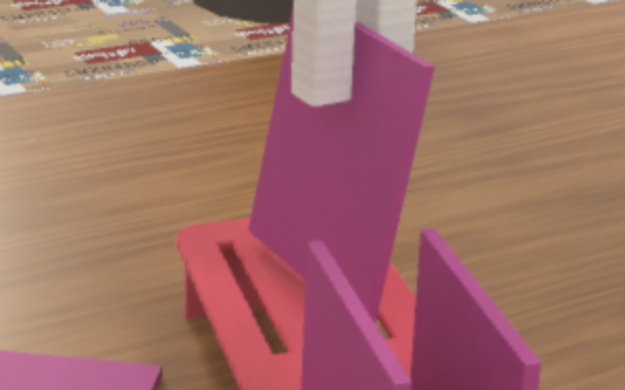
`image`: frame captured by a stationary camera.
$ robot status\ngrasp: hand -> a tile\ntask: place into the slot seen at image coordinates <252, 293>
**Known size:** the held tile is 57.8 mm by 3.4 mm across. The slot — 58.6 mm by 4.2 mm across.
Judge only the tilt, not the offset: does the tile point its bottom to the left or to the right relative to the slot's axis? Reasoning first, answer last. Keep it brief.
Bottom at (307, 277)
50 mm back along its center line: (347, 95)
If it were straight, that would be at (315, 96)
The difference has a component of 32.6 px to the right
At about 4.06 px/mm, that's 32.6 / 4.06 = 8.0 mm
Its tail end leans asin(8.0 / 50) = 9° that way, so its bottom points to the left
Answer: Left

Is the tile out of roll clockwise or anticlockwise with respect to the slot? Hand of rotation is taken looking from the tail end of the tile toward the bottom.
Anticlockwise

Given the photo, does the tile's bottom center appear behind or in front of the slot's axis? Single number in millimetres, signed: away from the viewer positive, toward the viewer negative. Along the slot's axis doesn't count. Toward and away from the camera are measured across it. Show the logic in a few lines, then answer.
Bottom at (307, 277), slot at (252, 293)
Gap along the axis ≈ 3.0 mm
Pushed straight in, it lands at (307, 287)
Its miss has a component of 6.8 px away from the viewer
Scale that way ≈ 1.91 px/mm
Offset = 6.8 / 1.91 = 3.6 mm
Answer: 3.6
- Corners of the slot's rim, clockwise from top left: (218, 242), (233, 241), (290, 350), (273, 353)
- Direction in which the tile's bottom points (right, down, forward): [-0.23, 0.94, 0.26]
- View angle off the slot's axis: 61°
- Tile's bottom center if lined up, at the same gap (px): (252, 282)
